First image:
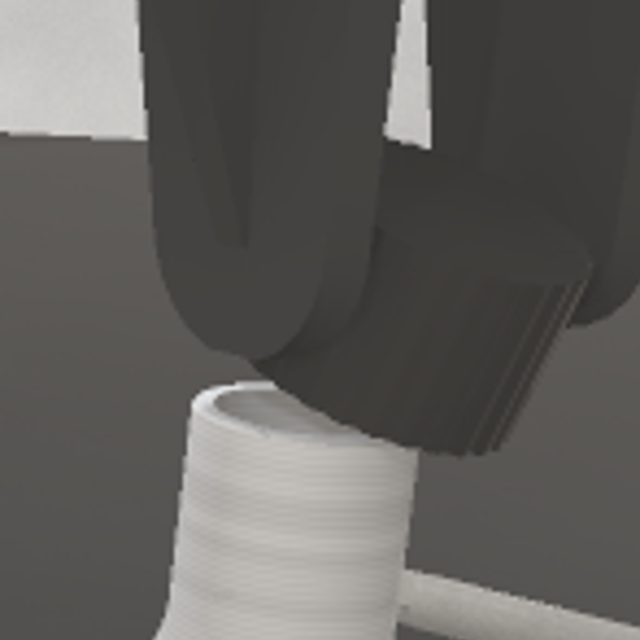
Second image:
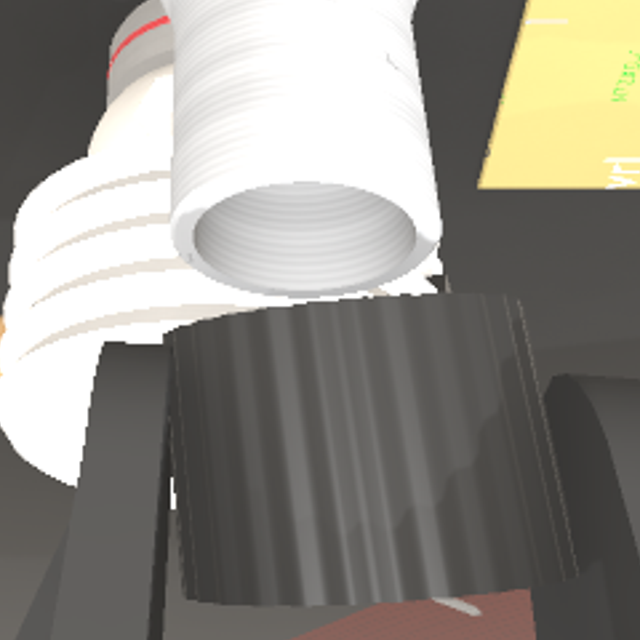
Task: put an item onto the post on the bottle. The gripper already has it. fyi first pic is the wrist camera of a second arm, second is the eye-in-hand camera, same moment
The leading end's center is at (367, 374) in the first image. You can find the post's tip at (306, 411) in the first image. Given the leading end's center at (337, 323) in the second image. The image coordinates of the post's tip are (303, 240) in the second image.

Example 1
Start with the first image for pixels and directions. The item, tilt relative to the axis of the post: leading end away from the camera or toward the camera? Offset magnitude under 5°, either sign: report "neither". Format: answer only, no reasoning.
away
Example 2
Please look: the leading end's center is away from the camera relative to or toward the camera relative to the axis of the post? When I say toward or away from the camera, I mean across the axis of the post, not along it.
toward
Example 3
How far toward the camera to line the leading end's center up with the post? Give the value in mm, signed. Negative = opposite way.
-1.3
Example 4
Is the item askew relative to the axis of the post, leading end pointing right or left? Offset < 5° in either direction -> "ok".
left
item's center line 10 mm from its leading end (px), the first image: (422, 259)
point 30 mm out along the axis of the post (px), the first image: (356, 17)
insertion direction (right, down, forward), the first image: [-0.06, 0.97, 0.25]
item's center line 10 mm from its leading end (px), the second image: (363, 497)
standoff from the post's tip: 3.7 mm
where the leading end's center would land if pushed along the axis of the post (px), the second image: (333, 268)
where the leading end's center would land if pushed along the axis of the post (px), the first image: (361, 422)
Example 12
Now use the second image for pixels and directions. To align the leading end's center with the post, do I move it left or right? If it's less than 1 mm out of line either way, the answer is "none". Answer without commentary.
left
